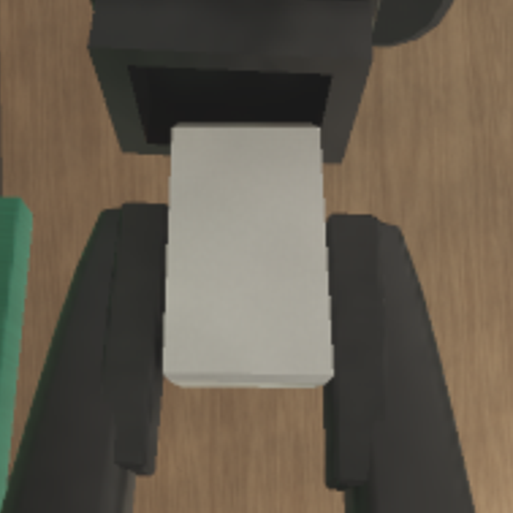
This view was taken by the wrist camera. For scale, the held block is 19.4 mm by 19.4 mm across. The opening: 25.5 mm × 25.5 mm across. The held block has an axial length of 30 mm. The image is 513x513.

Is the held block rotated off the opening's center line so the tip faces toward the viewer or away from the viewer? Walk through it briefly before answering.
If it were straight, the held block would be seen about 68° from end-on
It's seen about 73° from end-on
Its back end leans 73 - 68 = 5° away from the viewer, so its tip points toward the viewer
Answer: toward
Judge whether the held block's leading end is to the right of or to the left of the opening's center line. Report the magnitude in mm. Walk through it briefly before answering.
Tip at (245, 143), opening at (229, 112)
Gap along the axis ≈ 1.7 mm
Pushed straight in, it lands at (245, 132)
Its miss has a component of 16.7 px to the right
Scale that way ≈ 7.13 px/mm
Offset = 16.7 / 7.13 = 2.3 mm
Answer: right, 2.3 mm
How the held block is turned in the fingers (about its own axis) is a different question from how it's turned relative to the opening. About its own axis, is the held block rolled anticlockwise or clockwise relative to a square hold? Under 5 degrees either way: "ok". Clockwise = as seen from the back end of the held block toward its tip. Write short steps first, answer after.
Across its tip, its midline runs from (183, 143) to (307, 144)
Square in the fingers, that would run from (183, 143) to (307, 144)
So it's rolled about 0°
Answer: ok
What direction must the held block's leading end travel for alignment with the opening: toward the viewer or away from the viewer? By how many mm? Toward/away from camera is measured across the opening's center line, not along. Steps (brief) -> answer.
Tip at (245, 143), opening at (229, 112)
Gap along the axis ≈ 1.7 mm
Pushed straight in, it lands at (245, 132)
Its miss has a component of 18.7 px away from the viewer
Scale that way ≈ 2.89 px/mm
Offset = 18.7 / 2.89 = 6.5 mm
Answer: toward, 6.5 mm
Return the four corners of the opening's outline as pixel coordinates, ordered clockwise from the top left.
(126, 65), (332, 74), (315, 152), (146, 144)
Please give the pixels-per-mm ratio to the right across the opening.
7.3
